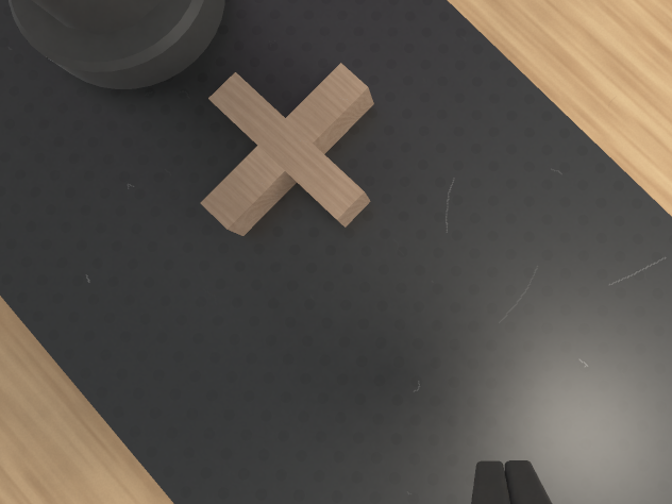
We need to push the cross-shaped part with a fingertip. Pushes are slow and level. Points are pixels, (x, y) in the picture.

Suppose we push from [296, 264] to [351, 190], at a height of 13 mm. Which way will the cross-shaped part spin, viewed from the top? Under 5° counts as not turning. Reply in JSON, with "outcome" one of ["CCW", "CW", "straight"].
{"outcome": "CCW"}
